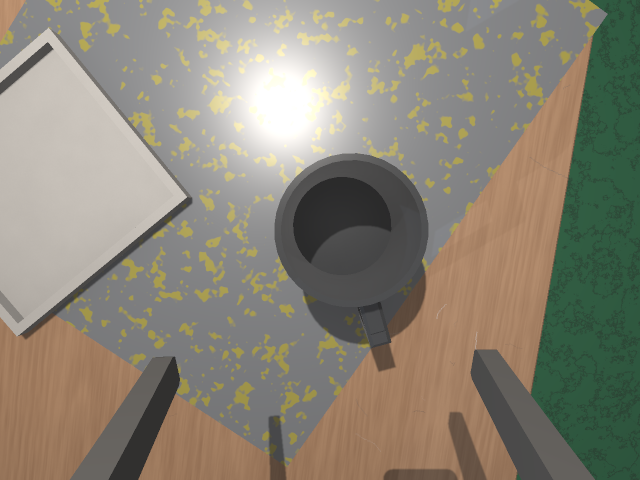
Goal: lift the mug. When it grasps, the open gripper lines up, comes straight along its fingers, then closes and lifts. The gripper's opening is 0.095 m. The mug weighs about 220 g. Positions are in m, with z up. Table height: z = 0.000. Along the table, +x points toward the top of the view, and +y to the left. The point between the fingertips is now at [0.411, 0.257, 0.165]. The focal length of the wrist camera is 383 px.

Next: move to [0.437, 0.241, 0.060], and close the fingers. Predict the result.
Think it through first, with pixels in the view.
Open fingertips: [271, 254] and [431, 250]
Their height above the table: 0.060 m
Way in: clear.
The fingers overlap it by 0.033 m from their tips.
Width at the pads: 0.075 m
Once gripped, the pads press on it about 5° from head-on.
Weight: about 220 g
Center of mass: [347, 236]
The pads can hold that.
Answer: It's held firmly, and lifts cleanly.
